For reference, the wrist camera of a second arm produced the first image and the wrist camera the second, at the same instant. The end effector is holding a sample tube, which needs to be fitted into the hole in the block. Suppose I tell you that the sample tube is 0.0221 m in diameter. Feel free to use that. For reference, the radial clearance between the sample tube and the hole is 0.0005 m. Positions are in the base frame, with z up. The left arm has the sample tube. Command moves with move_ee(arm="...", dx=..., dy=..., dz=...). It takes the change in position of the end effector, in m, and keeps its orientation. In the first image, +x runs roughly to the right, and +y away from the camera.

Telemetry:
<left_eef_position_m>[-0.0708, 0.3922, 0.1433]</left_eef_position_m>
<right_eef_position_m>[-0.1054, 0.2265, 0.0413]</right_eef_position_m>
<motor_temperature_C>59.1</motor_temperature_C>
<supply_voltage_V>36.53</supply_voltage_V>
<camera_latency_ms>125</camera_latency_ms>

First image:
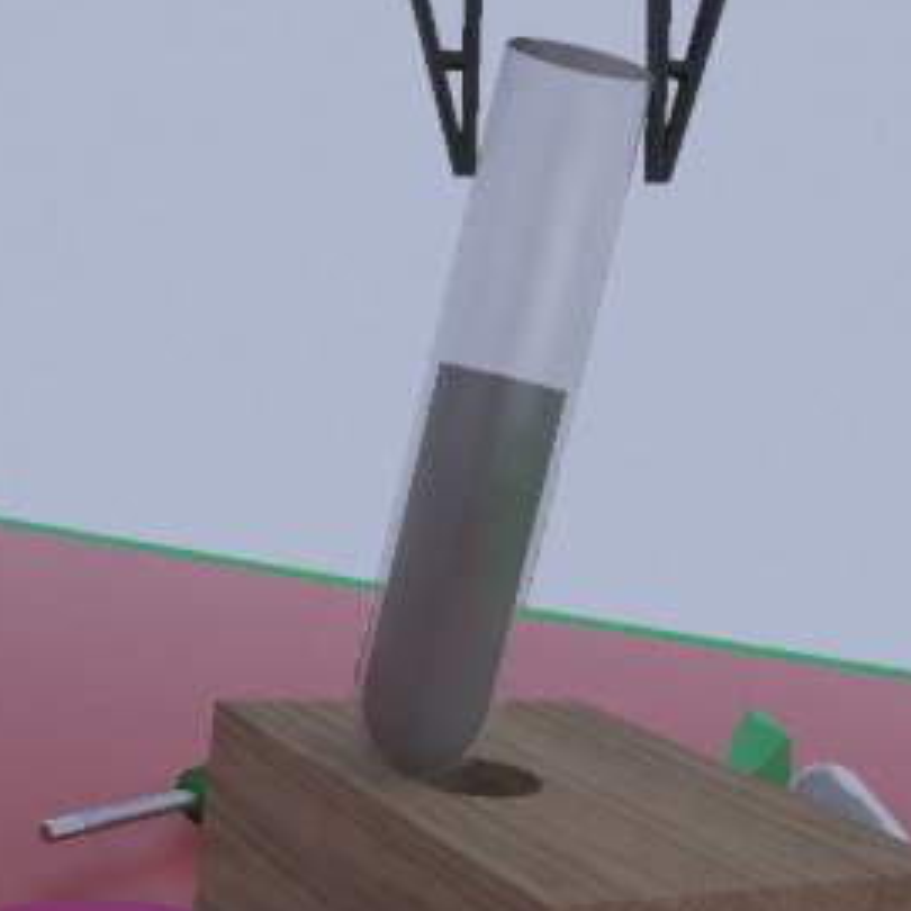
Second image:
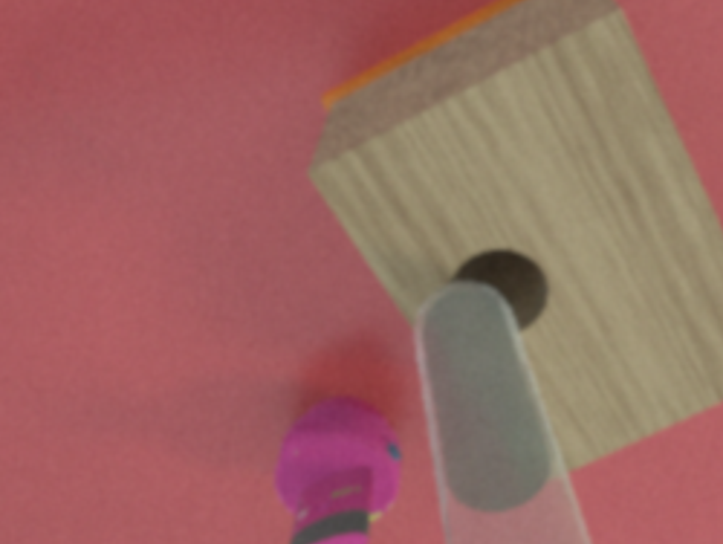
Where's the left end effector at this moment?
[-0.0708, 0.3922, 0.1433]
